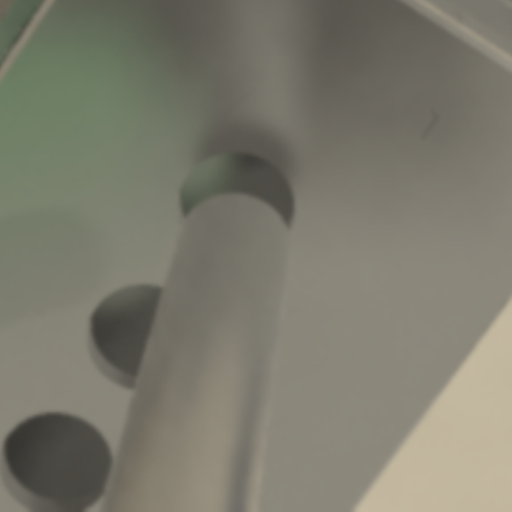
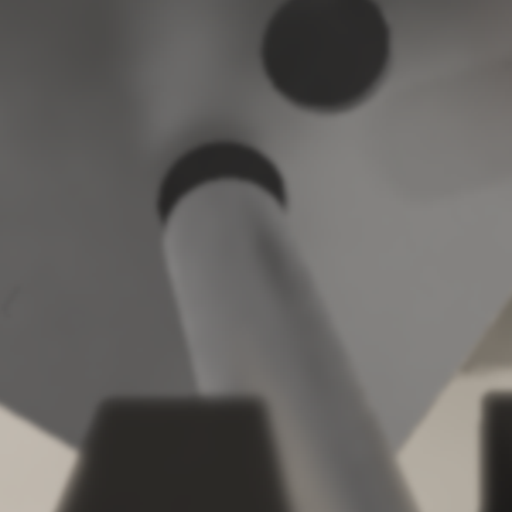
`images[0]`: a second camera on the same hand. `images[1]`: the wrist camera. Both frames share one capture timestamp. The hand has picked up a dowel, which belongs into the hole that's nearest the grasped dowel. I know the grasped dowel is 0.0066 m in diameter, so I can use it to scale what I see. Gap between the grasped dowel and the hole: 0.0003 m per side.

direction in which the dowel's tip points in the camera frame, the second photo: [-0.04, -0.17, 0.98]
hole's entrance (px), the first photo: [236, 208]
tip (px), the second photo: [226, 239]
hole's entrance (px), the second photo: [223, 204]
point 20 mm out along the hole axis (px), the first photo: [209, 402]
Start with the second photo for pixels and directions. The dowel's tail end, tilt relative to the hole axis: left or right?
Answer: right
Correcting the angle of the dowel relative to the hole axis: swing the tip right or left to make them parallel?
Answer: right
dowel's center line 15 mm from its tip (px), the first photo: [202, 400]
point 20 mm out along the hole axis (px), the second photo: [262, 360]
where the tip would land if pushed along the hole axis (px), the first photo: [239, 206]
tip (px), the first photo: [234, 246]
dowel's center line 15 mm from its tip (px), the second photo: [270, 362]
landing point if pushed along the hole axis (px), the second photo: [218, 206]
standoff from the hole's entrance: 5 mm
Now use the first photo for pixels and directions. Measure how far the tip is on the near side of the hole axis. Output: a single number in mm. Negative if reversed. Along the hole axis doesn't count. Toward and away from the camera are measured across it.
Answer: 0
